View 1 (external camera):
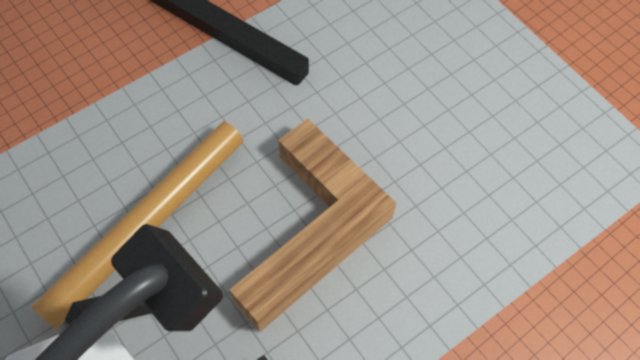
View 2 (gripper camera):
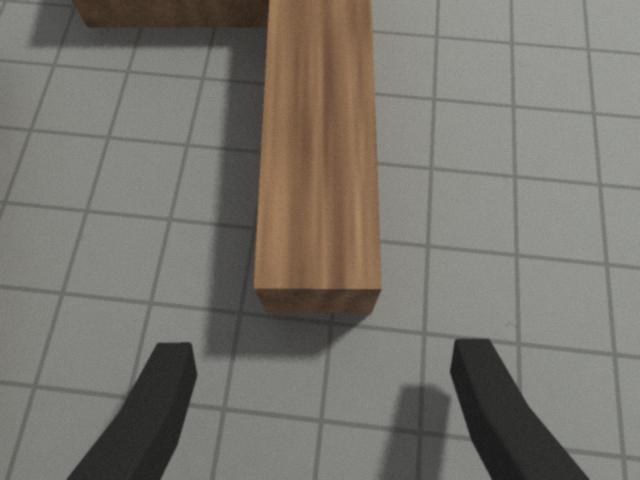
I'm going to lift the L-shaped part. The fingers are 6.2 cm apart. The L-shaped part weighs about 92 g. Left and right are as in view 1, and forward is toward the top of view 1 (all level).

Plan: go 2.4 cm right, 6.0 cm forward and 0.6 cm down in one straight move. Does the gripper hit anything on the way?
Yes.
